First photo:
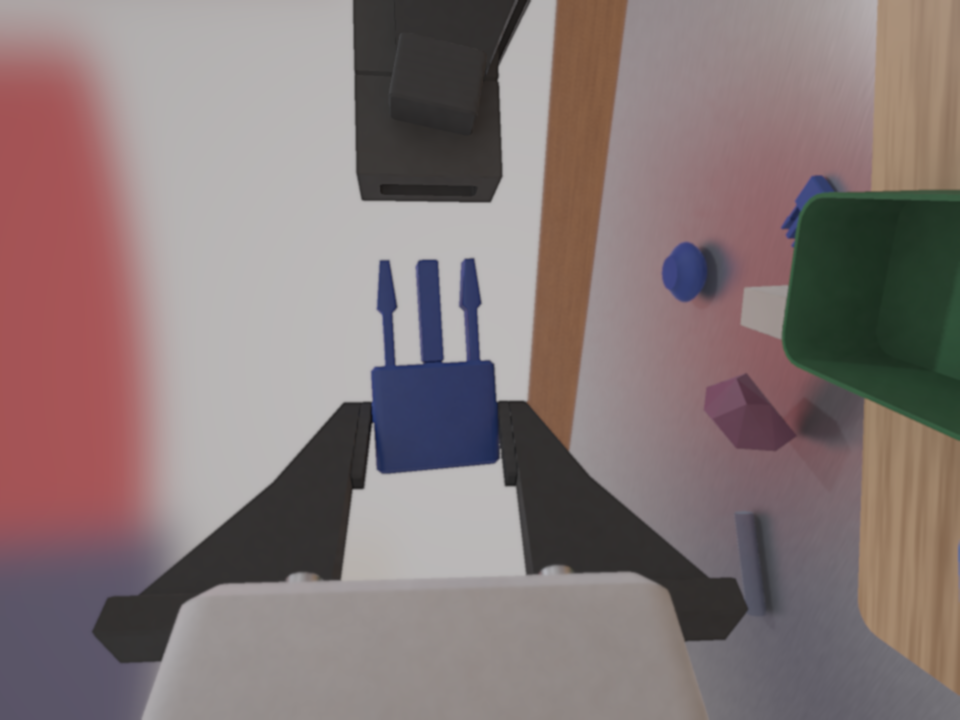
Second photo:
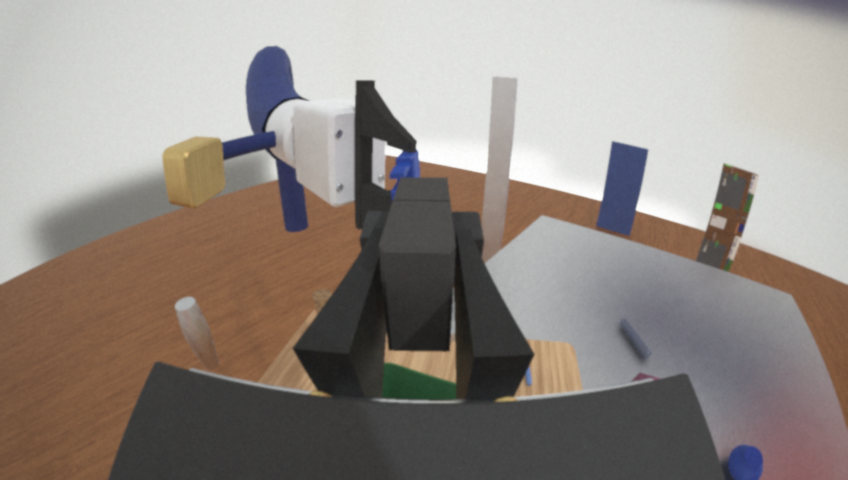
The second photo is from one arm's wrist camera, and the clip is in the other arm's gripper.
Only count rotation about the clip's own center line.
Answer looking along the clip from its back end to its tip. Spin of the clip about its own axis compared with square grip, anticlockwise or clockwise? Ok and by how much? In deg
7° clockwise
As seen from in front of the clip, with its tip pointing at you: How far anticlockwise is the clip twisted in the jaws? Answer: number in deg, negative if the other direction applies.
7
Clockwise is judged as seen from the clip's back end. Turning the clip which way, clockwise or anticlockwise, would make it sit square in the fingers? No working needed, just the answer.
anticlockwise
